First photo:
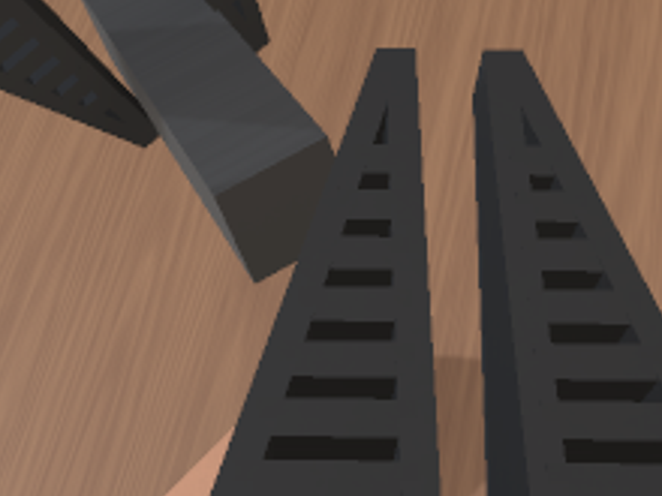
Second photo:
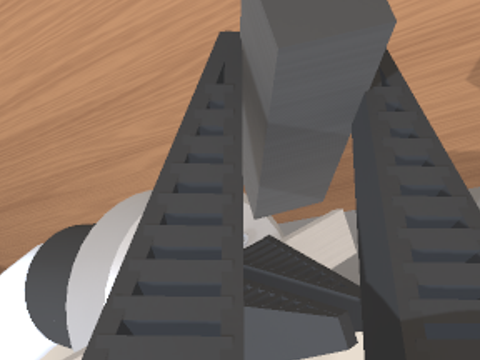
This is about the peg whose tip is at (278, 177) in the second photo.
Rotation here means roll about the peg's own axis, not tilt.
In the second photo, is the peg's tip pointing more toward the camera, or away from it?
Away
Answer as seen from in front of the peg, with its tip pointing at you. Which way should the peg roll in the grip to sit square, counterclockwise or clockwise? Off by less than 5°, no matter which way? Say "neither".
Counterclockwise
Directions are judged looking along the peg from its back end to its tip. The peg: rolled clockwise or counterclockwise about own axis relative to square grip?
Counterclockwise
